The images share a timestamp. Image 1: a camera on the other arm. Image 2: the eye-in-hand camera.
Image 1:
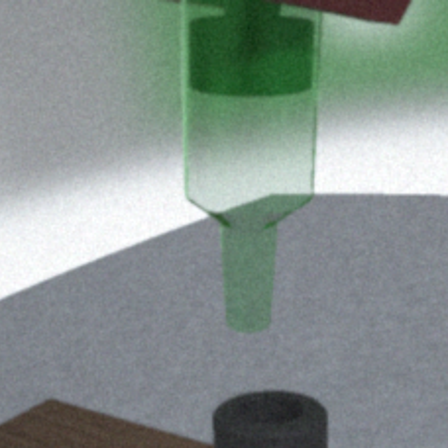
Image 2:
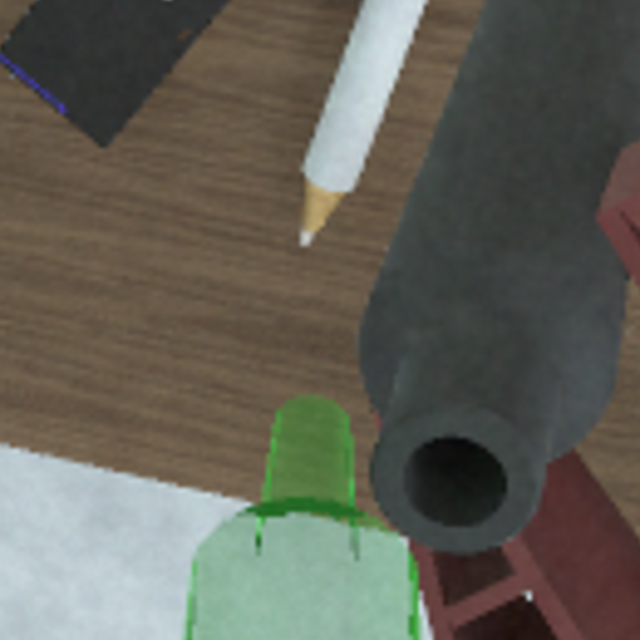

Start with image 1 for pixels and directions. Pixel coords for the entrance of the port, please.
[269, 410]

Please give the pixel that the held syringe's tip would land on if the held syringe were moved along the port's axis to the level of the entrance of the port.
[250, 373]

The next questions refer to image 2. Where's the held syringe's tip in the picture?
[312, 425]

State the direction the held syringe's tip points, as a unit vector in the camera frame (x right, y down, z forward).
[-0.01, -0.53, 0.85]

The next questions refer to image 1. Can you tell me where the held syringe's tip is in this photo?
[248, 322]

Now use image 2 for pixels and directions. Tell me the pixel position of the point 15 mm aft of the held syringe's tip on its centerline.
[304, 589]

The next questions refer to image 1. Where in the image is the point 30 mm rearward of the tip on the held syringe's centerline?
[251, 38]

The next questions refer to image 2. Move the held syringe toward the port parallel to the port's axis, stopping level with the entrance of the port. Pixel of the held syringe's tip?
[329, 381]

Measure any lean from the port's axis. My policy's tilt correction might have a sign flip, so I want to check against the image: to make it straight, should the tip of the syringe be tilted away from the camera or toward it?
The tip should be tilted away from the camera.

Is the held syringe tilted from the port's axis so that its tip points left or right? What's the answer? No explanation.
left

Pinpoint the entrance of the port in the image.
[454, 482]

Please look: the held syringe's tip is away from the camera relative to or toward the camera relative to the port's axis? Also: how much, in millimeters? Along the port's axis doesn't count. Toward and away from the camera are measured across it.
toward, 4 mm

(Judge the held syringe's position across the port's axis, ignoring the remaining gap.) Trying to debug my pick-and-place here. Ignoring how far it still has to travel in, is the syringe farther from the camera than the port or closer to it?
Closer

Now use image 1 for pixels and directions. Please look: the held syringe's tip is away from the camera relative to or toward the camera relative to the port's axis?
away
